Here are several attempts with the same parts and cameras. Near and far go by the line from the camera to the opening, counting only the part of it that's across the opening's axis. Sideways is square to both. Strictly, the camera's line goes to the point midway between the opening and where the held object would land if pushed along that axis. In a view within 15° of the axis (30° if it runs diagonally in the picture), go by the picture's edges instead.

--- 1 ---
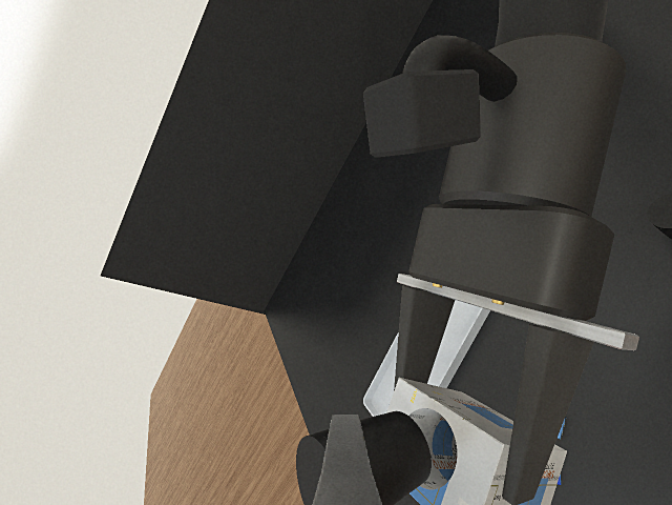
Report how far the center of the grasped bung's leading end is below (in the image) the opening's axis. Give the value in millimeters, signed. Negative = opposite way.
1

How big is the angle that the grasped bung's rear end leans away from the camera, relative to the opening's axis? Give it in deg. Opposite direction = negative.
8.1

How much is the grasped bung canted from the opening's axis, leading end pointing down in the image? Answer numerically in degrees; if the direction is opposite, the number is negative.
-20.0

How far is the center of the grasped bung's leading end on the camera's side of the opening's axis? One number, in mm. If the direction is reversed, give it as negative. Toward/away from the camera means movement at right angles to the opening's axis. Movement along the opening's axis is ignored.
2

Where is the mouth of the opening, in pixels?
(426, 446)

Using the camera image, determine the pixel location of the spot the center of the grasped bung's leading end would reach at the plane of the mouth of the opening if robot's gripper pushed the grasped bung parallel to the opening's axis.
(429, 448)

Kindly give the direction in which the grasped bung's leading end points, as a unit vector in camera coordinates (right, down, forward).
[0.83, -0.02, 0.56]

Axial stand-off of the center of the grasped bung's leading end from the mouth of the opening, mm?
17 mm

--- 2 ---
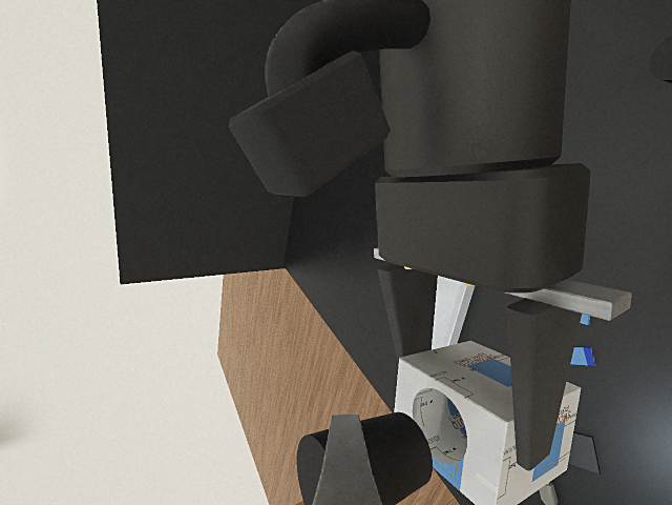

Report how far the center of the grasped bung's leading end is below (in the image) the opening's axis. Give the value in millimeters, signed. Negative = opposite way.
4

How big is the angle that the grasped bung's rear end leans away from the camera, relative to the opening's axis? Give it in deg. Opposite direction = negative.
0.0

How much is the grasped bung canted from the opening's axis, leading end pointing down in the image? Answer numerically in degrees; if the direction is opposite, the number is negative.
0.0

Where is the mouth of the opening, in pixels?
(437, 424)

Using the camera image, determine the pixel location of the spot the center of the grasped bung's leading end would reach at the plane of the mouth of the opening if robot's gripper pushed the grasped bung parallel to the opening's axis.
(440, 433)

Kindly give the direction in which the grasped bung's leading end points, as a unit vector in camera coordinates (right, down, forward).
[0.85, -0.02, 0.53]

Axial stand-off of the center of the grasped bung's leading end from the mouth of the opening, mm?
21 mm

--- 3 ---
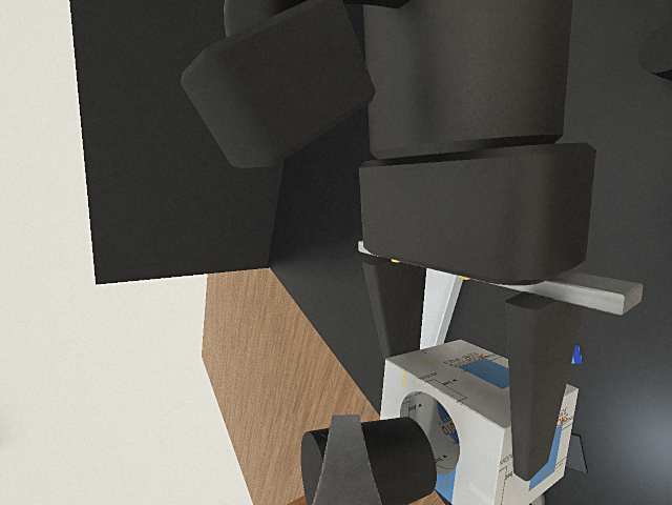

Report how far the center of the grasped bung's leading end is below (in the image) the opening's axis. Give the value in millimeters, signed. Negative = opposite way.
6

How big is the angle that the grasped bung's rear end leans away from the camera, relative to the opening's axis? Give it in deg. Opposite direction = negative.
9.2

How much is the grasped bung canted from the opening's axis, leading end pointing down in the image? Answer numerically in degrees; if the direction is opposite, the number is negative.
7.5

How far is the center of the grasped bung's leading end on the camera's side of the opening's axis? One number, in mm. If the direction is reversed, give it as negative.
-5

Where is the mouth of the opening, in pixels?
(427, 431)

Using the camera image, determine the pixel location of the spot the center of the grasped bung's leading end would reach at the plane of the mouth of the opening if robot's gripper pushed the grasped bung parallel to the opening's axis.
(427, 448)

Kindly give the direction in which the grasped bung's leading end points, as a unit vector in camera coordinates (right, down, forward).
[0.92, -0.02, 0.38]

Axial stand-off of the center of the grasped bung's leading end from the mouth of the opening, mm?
8 mm

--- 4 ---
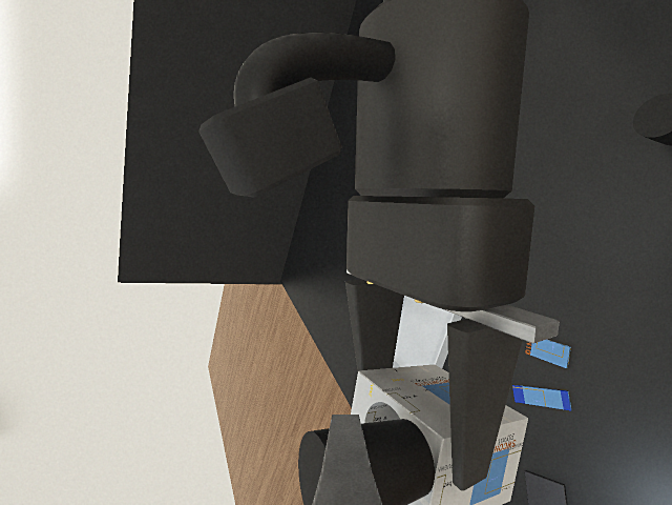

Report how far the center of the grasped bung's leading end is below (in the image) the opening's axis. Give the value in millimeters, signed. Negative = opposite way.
9

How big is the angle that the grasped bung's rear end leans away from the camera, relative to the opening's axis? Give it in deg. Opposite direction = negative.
4.8

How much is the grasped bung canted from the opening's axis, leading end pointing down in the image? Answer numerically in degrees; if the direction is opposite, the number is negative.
-0.8

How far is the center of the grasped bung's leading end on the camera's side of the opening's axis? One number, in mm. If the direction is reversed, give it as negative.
19

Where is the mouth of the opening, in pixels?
(384, 439)

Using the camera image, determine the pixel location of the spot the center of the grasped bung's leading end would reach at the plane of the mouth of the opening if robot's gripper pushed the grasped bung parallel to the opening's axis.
(414, 454)

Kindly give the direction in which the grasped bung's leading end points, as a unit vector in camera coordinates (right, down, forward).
[0.89, 0.05, 0.46]

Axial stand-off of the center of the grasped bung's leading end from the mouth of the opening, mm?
3 mm

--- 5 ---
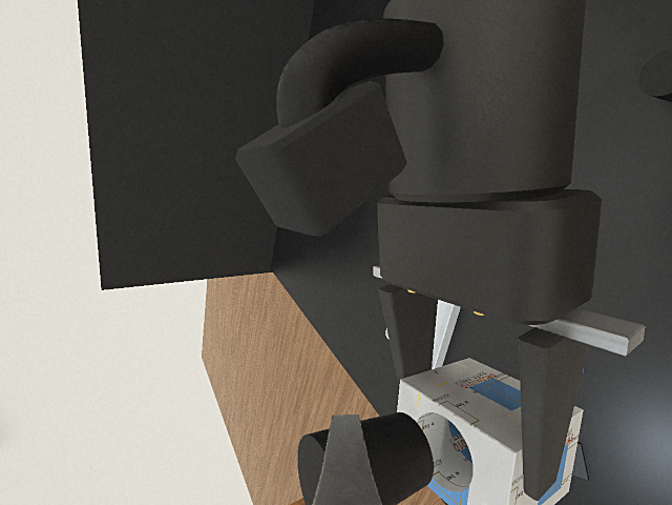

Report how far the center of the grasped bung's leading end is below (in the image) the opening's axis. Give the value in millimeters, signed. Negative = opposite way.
-6

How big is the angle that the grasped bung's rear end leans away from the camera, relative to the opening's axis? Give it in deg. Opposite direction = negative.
3.7

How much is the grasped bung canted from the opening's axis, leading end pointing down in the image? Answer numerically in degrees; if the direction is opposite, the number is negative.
2.4

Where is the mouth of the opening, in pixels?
(441, 450)

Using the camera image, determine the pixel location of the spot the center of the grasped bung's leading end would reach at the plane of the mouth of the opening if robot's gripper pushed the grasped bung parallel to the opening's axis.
(438, 434)

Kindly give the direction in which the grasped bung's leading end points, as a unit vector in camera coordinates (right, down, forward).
[0.87, -0.03, 0.50]

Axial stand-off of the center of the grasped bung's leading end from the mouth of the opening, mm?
20 mm

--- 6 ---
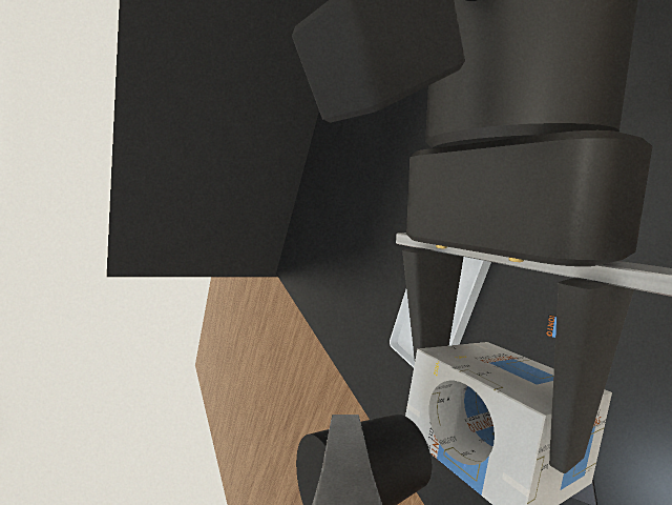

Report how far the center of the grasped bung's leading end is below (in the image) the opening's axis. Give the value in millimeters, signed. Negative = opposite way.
5

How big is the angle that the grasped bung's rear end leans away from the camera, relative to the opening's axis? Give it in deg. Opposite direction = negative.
2.2

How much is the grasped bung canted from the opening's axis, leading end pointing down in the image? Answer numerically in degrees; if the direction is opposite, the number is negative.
-3.0

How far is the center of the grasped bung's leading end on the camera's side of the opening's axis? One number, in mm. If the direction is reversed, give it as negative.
-20

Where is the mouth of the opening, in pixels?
(458, 421)

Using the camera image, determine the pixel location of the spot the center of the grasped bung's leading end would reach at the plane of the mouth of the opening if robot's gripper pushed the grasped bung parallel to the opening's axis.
(432, 442)

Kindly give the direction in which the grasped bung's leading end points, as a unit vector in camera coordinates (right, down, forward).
[0.83, 0.02, 0.55]

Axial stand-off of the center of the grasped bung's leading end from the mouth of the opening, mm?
17 mm
